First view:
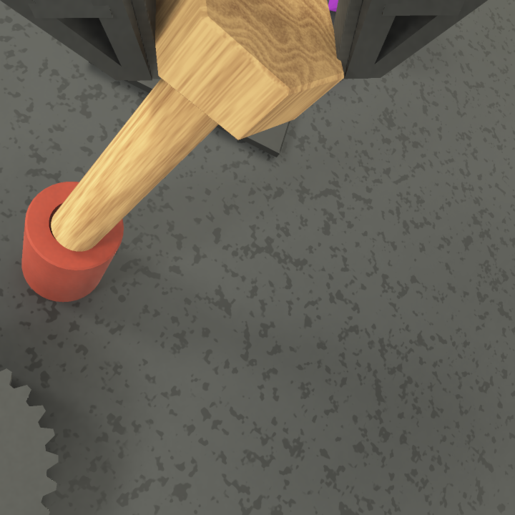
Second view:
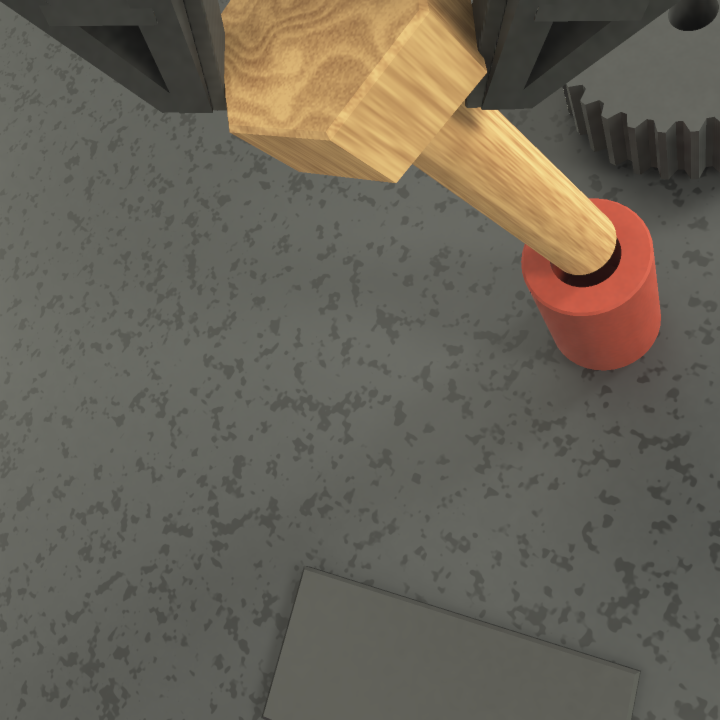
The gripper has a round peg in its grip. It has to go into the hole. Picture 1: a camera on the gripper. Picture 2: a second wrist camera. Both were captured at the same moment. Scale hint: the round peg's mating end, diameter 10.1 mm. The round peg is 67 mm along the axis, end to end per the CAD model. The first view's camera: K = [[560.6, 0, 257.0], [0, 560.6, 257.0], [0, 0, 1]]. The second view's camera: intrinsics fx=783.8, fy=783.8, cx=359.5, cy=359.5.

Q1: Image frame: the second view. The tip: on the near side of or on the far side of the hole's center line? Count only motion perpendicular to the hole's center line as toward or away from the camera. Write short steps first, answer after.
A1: The second view: tip at (582, 242), hole at (584, 255)
The first view: tip at (76, 228), hole at (76, 224)
Let g be the gap along the axis, d the offset away from the second view's camera, and s the offset to the right in the second view
s ≈ 0.2 mm
In the second view it looks 1.9 mm out along the axis: 0.43 g + 0.9 d = 1.9
In the first view it looks -0.8 mm out along the axis: 0.36 g - 0.88 d - 0.3 s = -0.8
Solving: g = 1.4 mm, d = 1.4 mm
Final answer: far side
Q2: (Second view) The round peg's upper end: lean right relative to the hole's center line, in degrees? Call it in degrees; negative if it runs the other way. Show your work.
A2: Tip at (582, 242)
50 mm back along its center line: (411, 99)
If it were straight, that would be at (516, 18)
The difference has a component of 124.9 px left
At about 10.49 px/mm, that's 124.9 / 10.49 = 11.9 mm
Its upper end leans asin(11.9 / 50) = 14° that way, so its tip points right
Final answer: -14
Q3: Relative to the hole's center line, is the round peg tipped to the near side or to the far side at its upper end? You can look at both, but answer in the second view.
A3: near side
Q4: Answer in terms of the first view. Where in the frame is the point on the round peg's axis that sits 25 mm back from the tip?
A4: (127, 171)
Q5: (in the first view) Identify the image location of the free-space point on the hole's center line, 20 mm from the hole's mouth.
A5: (88, 184)
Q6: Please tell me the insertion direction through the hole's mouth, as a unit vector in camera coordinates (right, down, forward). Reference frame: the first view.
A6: [-0.39, 0.30, 0.87]
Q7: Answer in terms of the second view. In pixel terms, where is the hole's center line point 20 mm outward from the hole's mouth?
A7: (565, 191)
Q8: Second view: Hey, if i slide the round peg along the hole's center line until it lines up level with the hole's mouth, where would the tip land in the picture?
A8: (584, 246)
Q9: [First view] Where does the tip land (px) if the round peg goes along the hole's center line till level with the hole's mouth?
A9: (75, 230)
